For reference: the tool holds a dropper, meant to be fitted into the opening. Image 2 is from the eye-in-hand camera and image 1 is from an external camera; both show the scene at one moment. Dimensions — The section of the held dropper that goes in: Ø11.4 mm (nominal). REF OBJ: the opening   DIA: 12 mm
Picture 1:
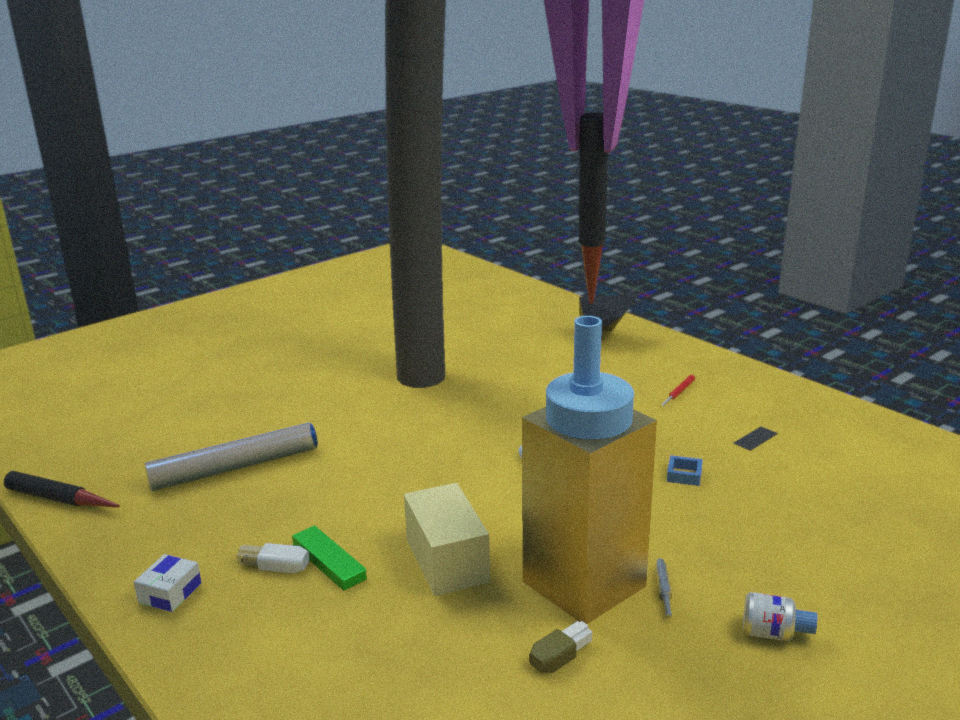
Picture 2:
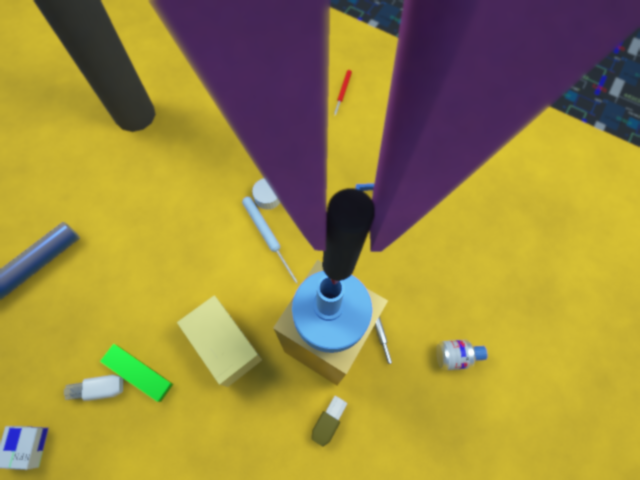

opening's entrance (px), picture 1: (588, 321)
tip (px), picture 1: (591, 302)
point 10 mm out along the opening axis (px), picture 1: (588, 304)
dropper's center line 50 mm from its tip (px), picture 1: (592, 214)
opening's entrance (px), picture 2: (330, 287)
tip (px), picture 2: (334, 282)
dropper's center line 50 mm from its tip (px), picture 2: (340, 255)
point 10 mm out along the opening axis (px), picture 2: (331, 282)
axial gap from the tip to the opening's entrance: 11.1 mm
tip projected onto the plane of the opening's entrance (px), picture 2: (333, 287)
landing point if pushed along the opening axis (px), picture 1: (590, 321)
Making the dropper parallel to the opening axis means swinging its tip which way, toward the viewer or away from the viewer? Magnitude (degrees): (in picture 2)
toward, 4°
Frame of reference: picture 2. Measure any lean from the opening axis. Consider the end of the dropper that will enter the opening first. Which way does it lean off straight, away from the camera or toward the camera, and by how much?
Away from the camera, 4°
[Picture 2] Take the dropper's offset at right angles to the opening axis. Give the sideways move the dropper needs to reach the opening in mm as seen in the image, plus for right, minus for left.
-1.4 mm
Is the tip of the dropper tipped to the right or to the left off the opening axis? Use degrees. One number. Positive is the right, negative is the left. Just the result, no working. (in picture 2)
-1
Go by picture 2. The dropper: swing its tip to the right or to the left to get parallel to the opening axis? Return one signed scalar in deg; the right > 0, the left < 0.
1
